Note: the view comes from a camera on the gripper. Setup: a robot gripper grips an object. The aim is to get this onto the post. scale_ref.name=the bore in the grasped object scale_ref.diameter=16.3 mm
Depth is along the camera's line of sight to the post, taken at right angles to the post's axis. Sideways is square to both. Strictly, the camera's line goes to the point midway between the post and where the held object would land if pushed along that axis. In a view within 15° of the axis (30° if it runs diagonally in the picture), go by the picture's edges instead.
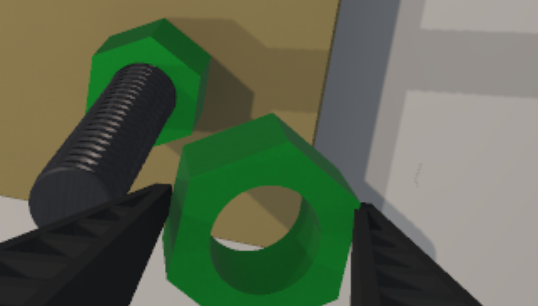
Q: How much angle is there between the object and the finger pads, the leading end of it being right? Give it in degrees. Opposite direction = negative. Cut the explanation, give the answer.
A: -15
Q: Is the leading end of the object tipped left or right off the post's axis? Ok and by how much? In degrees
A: Left, 12°
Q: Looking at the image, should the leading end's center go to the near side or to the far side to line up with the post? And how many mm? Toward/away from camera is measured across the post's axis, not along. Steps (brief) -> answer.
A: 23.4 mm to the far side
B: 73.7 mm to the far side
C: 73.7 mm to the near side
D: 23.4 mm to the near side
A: Leading end at (251, 201), post at (69, 207)
Gap along the axis ≈ 12.3 mm
Pushed straight on, it lands at (261, 164)
Its miss has a component of 120.1 px to the near side
Scale that way ≈ 5.13 px/mm
Offset = 120.1 / 5.13 = 23.4 mm
Answer: A
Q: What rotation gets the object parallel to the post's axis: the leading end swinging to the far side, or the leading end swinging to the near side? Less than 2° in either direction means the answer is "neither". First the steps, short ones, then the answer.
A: Leading end at (251, 201)
10 mm back along its center line: (261, 229)
If it were straight, that would be at (242, 237)
The difference has a component of 13.6 px to the near side
At about 6.08 px/mm, that's 13.6 / 6.08 = 2.2 mm
Its rear end leans asin(2.2 / 10) = 13° that way, so its leading end points to the far side
Answer: Near side
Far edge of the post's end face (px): (55, 240)
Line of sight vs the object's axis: 25°
